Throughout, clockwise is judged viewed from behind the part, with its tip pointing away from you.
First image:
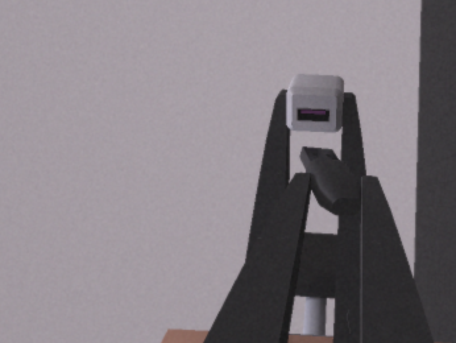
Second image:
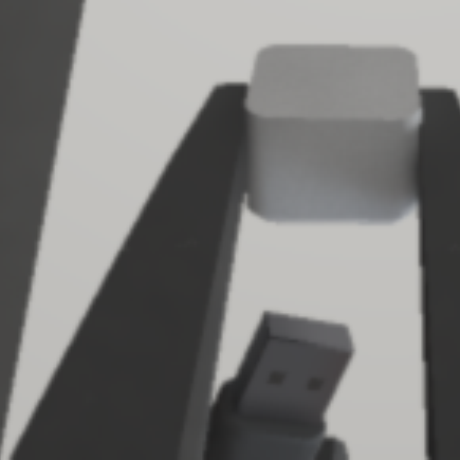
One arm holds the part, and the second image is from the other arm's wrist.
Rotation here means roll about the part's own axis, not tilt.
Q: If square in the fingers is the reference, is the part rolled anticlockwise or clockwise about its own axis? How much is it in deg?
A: clockwise, 14°
